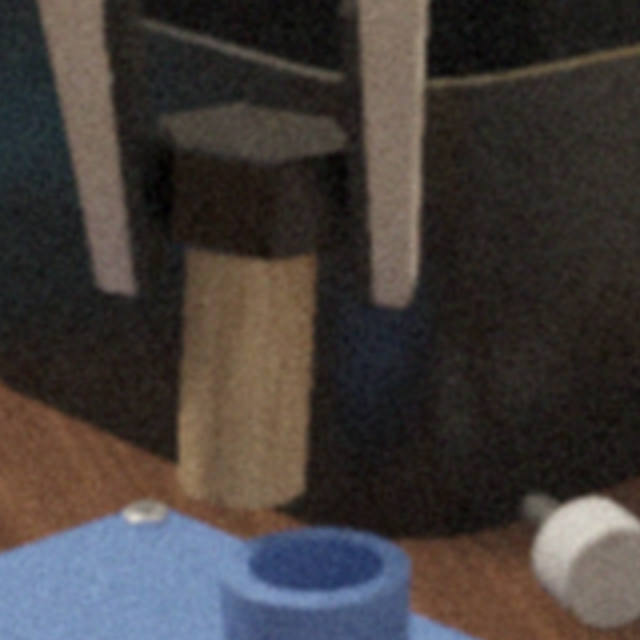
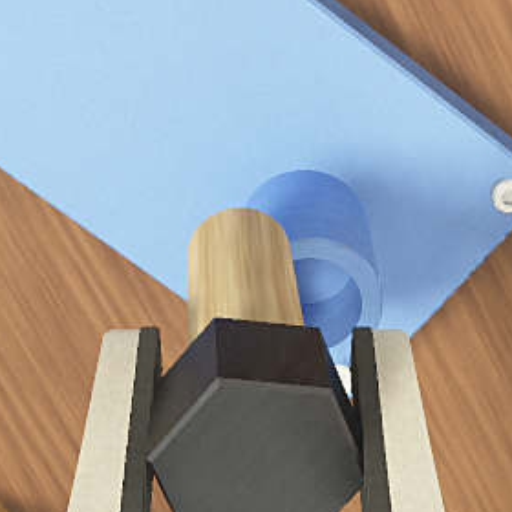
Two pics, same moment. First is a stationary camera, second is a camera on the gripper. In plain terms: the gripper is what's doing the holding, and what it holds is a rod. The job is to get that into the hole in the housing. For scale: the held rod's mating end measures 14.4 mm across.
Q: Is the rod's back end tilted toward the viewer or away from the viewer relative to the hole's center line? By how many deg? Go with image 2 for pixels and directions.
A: 0°
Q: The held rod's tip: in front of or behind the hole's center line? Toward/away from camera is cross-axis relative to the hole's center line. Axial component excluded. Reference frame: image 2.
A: In front
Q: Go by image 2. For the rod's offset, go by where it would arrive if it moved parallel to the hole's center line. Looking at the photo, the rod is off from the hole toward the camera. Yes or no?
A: Yes
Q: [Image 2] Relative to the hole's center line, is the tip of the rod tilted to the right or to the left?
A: Left
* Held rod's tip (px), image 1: [241, 483]
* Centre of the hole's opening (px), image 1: [315, 564]
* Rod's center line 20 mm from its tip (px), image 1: [248, 322]
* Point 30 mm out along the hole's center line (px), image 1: [312, 315]
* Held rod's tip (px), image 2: [238, 254]
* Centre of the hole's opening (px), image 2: [309, 305]
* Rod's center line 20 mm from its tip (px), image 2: [247, 340]
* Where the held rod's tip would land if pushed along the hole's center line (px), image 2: [239, 236]
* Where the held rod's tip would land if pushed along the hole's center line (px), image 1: [242, 521]
